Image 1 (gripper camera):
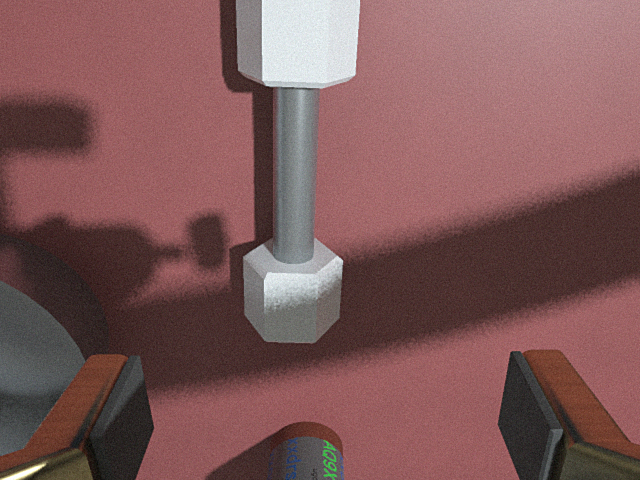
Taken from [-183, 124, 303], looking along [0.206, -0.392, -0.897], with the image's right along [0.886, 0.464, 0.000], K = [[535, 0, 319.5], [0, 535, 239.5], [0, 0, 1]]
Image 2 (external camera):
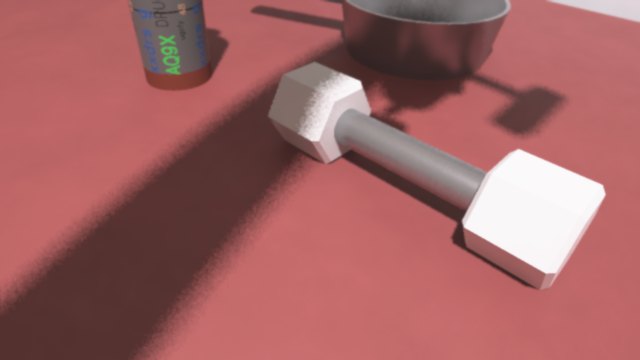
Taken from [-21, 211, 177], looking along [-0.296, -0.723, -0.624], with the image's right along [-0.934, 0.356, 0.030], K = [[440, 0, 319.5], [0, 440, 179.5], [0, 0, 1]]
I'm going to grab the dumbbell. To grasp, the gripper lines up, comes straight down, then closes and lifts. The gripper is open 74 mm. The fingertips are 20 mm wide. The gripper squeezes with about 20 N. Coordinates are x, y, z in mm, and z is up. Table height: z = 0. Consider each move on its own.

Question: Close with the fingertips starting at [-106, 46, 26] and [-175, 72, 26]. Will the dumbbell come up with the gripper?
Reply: No.

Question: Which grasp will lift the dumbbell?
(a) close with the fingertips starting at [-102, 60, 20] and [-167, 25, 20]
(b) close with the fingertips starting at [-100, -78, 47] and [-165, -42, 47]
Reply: (a)
